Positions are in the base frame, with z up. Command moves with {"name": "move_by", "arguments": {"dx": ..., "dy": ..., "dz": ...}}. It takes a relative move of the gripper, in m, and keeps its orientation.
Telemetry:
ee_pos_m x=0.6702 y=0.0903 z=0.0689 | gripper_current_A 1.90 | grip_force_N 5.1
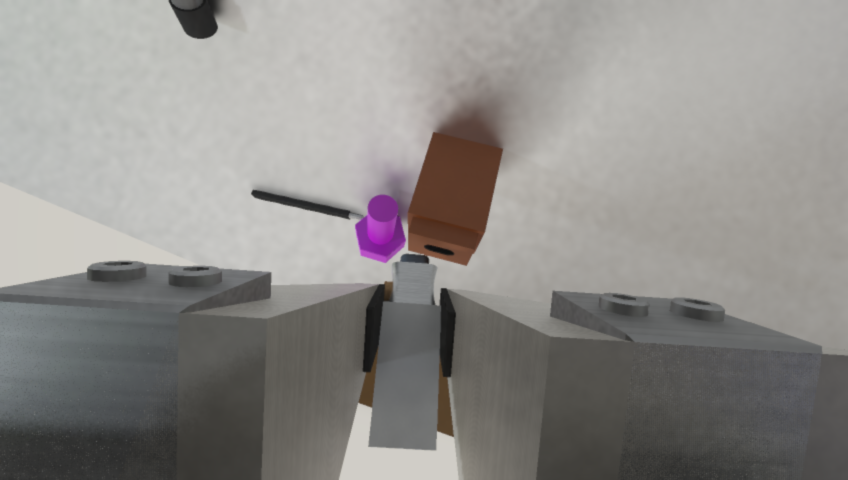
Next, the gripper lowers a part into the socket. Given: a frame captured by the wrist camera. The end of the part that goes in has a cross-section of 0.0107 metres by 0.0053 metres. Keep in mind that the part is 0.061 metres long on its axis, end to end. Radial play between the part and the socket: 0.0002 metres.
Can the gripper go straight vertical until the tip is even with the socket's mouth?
{"name": "move_by", "arguments": {"dx": 0.0000, "dy": 0.0000, "dz": -0.0058}}
